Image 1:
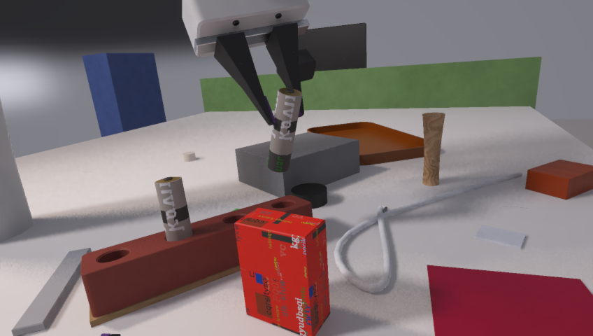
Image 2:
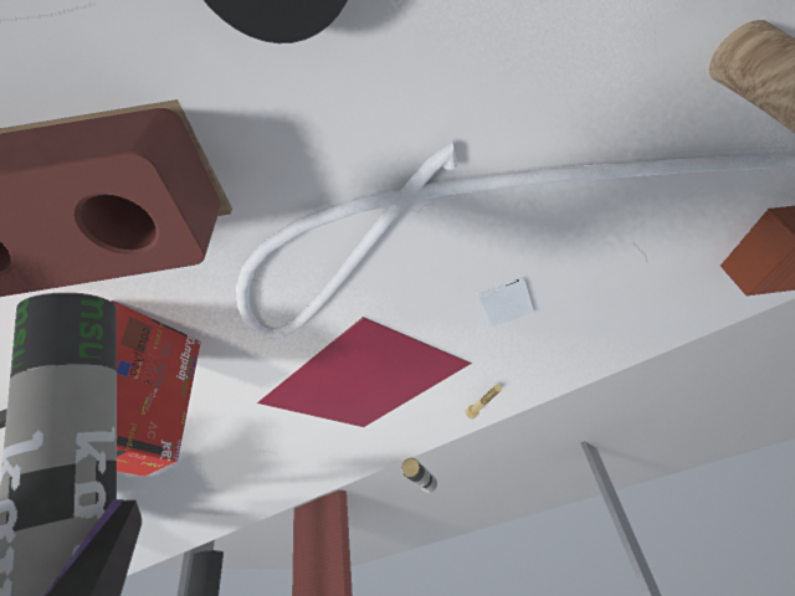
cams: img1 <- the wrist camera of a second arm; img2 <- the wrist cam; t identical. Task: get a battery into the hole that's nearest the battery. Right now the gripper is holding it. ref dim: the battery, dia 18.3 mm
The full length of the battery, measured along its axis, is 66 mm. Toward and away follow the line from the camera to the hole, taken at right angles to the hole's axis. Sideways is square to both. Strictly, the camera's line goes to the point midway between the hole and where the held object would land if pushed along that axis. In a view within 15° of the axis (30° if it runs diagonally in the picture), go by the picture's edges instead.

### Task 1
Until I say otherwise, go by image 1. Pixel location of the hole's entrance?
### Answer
[283, 203]
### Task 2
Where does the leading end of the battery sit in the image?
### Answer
[278, 166]
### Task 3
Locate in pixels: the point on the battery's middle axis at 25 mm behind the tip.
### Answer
[282, 140]
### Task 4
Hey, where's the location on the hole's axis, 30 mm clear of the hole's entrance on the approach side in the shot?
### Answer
[278, 169]
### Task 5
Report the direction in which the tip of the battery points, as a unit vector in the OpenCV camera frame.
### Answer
[-0.16, 0.85, 0.50]
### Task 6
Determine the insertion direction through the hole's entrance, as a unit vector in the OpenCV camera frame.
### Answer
[0.12, 0.97, 0.21]
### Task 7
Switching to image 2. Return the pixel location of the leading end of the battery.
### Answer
[69, 307]
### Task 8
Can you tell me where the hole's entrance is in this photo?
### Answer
[118, 225]
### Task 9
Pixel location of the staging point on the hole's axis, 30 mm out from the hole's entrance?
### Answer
[74, 300]
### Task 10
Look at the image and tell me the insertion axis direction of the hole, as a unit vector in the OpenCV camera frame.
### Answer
[-0.12, -0.70, 0.70]
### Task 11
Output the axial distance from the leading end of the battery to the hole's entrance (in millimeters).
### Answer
32
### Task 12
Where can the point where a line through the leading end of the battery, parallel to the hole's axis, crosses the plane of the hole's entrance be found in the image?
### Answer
[117, 225]
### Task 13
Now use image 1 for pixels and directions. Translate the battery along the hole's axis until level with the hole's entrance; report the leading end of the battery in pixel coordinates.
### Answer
[283, 203]
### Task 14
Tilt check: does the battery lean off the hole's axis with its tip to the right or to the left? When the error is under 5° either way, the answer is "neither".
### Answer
left
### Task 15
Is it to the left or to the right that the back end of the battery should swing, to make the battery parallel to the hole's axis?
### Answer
left
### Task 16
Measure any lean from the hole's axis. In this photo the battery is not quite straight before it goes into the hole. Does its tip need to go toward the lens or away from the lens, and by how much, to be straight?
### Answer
Toward the lens, 20.1°
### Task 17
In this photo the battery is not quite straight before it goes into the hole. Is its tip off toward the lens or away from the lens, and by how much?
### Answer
Away from the lens, 20.1°
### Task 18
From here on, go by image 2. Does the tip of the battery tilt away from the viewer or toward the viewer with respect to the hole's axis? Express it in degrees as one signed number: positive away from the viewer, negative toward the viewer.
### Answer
-12.8
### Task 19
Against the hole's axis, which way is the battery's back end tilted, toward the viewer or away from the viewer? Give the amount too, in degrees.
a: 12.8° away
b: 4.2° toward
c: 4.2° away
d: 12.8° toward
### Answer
a
